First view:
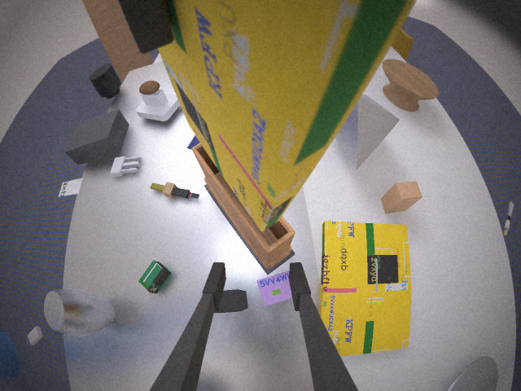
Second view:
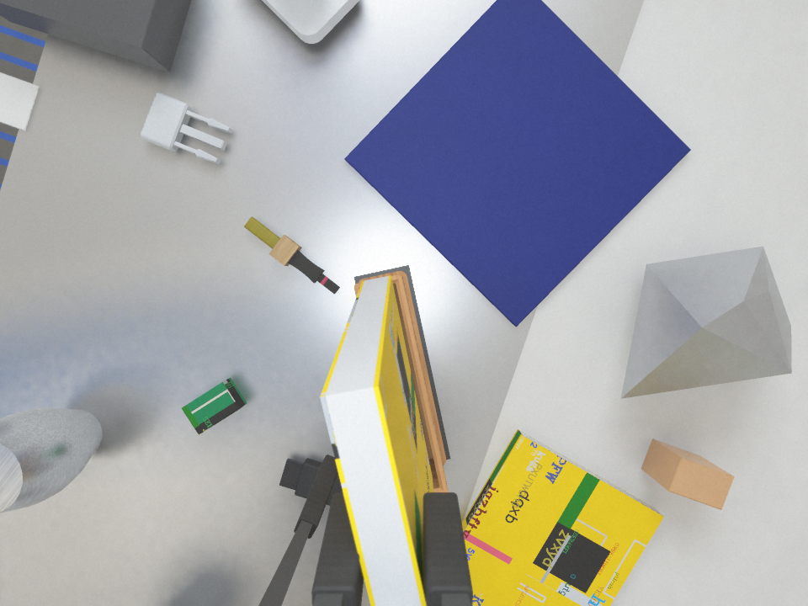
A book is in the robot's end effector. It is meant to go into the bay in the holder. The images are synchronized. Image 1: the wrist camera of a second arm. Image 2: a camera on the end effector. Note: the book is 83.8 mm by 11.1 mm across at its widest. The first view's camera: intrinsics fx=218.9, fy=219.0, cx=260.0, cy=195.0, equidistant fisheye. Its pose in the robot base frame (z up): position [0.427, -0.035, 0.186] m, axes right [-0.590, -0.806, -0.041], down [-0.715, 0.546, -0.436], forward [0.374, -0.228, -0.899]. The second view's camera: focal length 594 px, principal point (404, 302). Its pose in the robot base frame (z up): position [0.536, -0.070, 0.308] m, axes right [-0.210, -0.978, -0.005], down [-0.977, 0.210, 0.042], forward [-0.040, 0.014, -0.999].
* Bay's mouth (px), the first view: (236, 184)
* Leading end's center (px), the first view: (228, 168)
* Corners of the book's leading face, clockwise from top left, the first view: (188, 125), (203, 117), (278, 221), (261, 232)
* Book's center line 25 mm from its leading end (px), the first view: (223, 147)
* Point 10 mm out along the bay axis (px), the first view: (233, 176)
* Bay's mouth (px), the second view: (401, 390)
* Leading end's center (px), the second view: (398, 382)
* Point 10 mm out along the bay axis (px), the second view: (401, 394)
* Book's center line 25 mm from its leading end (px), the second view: (397, 408)
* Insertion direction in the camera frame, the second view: [0.01, -0.04, 1.00]
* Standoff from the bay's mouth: 12 mm
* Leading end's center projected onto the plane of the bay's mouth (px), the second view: (399, 377)
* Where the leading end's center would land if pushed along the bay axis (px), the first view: (231, 178)

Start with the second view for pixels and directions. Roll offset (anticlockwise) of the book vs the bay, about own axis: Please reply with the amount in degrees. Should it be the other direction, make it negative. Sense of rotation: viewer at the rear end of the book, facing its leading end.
-1

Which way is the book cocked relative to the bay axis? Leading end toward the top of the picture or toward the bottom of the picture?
Up

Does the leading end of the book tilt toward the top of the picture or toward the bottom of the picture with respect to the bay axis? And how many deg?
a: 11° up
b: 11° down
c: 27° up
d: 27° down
a

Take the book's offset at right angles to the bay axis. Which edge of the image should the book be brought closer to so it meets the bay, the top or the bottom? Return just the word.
bottom

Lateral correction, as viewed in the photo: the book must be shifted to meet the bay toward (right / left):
Right

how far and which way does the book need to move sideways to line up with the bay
1 mm right

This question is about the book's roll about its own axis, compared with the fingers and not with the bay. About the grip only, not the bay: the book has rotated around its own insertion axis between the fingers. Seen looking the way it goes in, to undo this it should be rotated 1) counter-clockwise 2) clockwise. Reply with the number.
2

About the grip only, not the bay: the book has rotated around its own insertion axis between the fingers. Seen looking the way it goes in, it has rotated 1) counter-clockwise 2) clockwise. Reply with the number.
1

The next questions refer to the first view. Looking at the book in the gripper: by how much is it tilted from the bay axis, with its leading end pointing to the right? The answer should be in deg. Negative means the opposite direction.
-1
